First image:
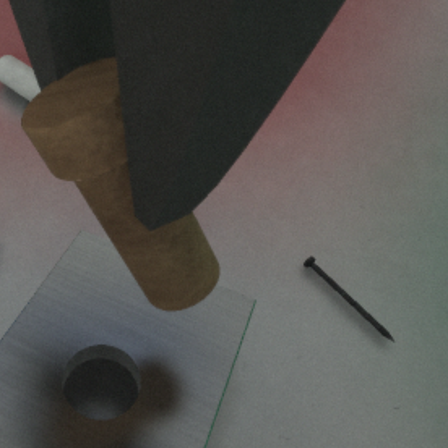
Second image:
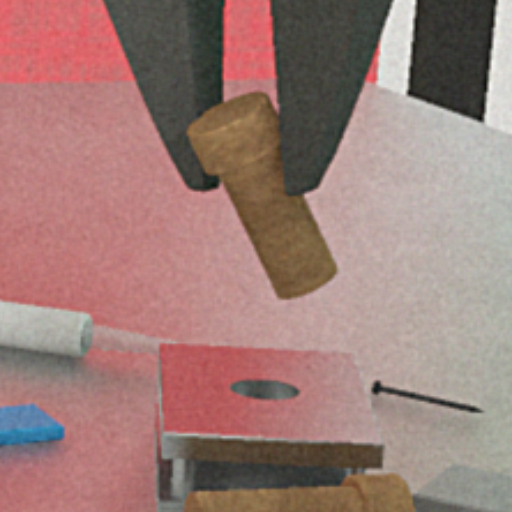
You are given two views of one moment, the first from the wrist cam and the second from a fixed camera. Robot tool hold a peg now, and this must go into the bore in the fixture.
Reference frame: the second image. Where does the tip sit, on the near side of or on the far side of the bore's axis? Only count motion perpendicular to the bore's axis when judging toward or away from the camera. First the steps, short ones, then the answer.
The second image: tip at [307, 281], bore at [264, 389]
The first image: tip at [181, 278], bore at [101, 380]
Let g be the gap along the axis, d the offset away from the second image's camera, and s the offset to the right in the second image
s ≈ 8.2 mm
In the second image it looks 27.1 mm out along the axis: 0.96 g + 0.29 d = 27.1
In the first image it looks 20.4 mm out along the axis: 0.46 g + 0.78 d - 0.43 s = 20.4
Solving: g = 23.1 mm, d = 17.1 mm
=> Far side
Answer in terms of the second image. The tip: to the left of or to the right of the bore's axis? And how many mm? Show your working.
Tip at [307, 281], bore at [264, 389]
Gap along the axis ≈ 23.2 mm
Pushed straight in, it lands at [299, 372]
Its miss has a component of 33.4 px right
Scale that way ≈ 4.08 px/mm
Offset = 33.4 / 4.08 = 8.2 mm
=> Right, 8.2 mm
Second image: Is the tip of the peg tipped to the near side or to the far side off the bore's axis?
Far side
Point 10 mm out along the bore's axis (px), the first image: [103, 356]
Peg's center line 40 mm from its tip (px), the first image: [95, 125]
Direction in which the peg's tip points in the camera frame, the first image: [0.43, 0.77, 0.47]
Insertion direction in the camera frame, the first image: [-0.05, 0.76, 0.64]
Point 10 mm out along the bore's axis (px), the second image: [268, 349]
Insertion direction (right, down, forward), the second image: [-0.05, 0.94, 0.32]
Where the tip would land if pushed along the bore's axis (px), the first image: [169, 339]
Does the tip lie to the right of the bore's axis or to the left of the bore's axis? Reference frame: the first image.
Right
